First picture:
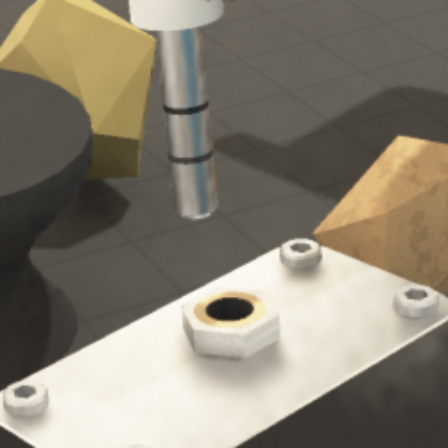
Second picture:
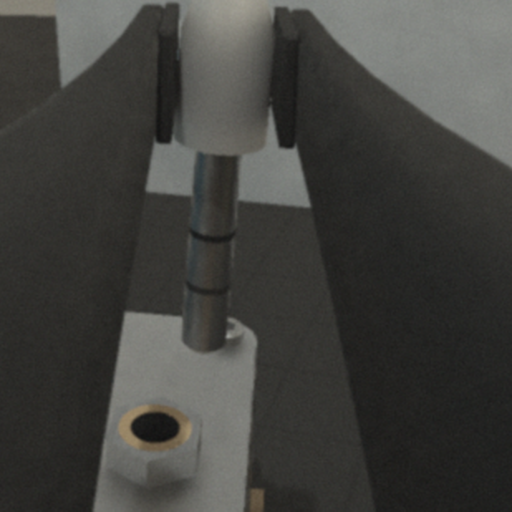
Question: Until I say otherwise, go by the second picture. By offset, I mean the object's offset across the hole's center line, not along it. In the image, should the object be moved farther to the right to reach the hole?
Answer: No

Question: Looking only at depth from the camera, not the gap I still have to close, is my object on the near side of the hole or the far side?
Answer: It's on the near side.

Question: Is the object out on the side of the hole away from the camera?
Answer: No

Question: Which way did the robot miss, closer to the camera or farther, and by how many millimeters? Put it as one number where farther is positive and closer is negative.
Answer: -1.4 mm

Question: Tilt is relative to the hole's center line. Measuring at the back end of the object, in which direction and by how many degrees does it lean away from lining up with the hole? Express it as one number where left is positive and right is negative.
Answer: -3°
